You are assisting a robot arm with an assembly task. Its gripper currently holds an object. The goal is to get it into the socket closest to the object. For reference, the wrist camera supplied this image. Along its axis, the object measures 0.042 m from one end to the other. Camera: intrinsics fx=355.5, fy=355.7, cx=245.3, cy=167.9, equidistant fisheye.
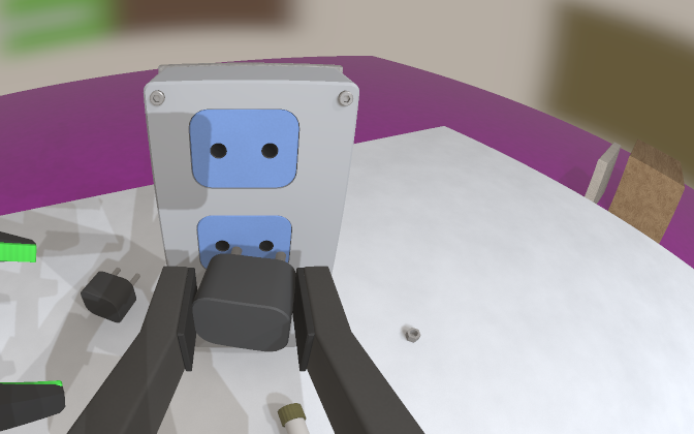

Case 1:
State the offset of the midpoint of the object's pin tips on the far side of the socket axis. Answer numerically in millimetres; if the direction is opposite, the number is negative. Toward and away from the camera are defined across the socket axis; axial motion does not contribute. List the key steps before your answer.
Tip at (259, 252), socket at (244, 246)
Gap along the axis ≈ 2.2 mm
Pushed straight in, it lands at (258, 248)
Its miss has a component of 3.1 px farther from the camera
Scale that way ≈ 1.77 px/mm
Offset = 3.1 / 1.77 = 1.8 mm
Answer: 1.8
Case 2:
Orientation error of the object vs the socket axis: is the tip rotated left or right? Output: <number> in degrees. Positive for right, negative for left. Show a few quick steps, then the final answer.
Tip at (259, 252)
30 mm back along its center line: (246, 302)
If it were straight, that would be at (261, 304)
The difference has a component of 15.2 px left
At about 2.74 px/mm, that's 15.2 / 2.74 = 5.5 mm
Its tail end leans asin(5.5 / 30) = 11° that way, so its tip points right
Answer: 11
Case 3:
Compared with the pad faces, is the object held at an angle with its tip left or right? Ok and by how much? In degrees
11 degrees right
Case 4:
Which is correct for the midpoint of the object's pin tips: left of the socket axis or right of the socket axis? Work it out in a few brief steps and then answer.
Tip at (259, 252), socket at (244, 246)
Gap along the axis ≈ 2.2 mm
Pushed straight in, it lands at (258, 248)
Its miss has a component of 14.5 px right
Scale that way ≈ 2.31 px/mm
Offset = 14.5 / 2.31 = 6.3 mm
Answer: right
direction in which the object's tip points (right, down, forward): [0.18, -0.44, 0.88]
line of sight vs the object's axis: 41 degrees
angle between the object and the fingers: 11 degrees
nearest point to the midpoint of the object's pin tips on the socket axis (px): (244, 249)
